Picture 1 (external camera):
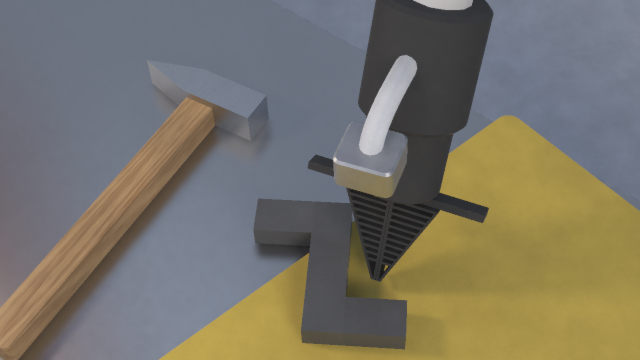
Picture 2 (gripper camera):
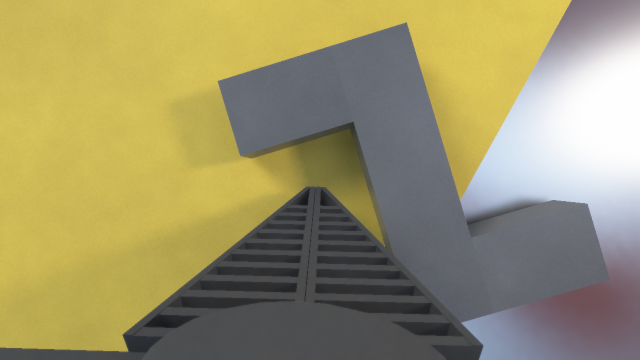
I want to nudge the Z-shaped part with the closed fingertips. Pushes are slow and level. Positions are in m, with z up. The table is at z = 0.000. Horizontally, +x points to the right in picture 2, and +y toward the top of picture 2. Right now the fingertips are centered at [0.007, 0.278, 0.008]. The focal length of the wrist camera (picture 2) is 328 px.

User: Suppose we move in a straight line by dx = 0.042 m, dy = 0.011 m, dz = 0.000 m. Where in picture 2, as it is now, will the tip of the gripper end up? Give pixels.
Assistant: [424, 172]

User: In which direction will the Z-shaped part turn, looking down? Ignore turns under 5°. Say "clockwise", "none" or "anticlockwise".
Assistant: none

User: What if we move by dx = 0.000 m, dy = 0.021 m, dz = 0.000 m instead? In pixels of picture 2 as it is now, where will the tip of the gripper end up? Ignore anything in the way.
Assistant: [315, 148]

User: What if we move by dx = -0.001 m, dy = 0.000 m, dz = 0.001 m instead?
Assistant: [313, 201]
